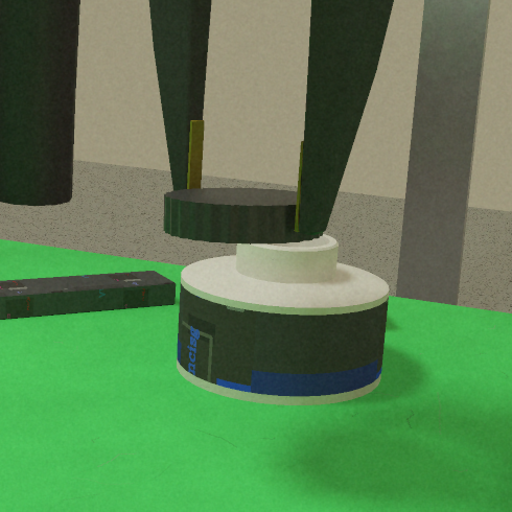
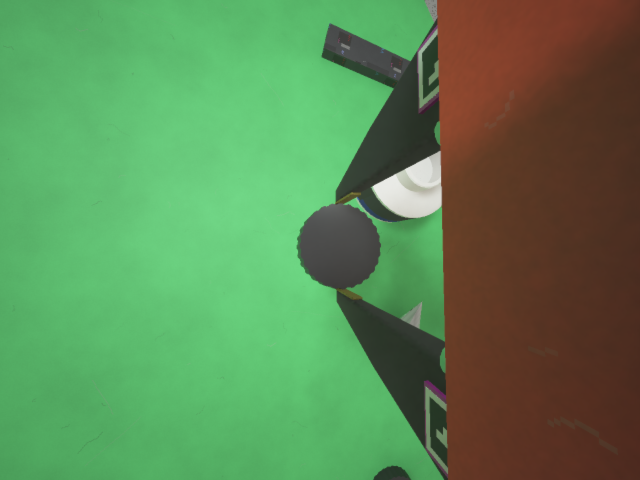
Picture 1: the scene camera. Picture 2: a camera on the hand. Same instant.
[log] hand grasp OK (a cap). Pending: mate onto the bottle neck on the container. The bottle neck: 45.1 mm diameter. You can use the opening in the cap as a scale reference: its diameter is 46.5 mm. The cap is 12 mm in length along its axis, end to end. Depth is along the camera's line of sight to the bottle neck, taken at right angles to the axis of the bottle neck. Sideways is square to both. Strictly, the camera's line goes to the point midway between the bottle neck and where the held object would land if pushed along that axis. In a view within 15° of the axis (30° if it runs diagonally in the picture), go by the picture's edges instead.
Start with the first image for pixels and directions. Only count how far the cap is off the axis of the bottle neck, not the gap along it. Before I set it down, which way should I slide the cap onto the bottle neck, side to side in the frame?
Right
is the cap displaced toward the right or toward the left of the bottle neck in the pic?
toward the left
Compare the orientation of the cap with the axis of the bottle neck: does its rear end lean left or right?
left
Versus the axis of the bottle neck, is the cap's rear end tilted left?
yes
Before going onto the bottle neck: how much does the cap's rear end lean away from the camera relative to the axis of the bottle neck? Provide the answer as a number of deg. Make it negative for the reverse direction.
3
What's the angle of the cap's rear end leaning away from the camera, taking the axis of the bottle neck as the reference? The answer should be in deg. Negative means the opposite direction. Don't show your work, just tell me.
3
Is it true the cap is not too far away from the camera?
Yes
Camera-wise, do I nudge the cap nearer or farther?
farther
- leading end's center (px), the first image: (243, 231)
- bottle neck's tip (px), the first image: (288, 238)
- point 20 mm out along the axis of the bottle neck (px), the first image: (291, 193)
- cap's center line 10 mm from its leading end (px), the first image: (244, 201)
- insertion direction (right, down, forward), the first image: [-0.07, 0.97, 0.21]
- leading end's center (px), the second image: (335, 246)
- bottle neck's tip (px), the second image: (426, 162)
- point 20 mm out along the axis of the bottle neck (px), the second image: (444, 153)
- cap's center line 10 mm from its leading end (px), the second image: (341, 245)
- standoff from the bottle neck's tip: 25.6 mm
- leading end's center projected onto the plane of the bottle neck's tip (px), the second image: (325, 246)
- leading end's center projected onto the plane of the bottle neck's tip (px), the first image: (238, 306)
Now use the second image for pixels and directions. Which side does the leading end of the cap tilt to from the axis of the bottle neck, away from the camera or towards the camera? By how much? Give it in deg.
2 degrees towards
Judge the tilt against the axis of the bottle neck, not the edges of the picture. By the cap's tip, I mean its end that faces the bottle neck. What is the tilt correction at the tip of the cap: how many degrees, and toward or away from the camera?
2° away from the camera
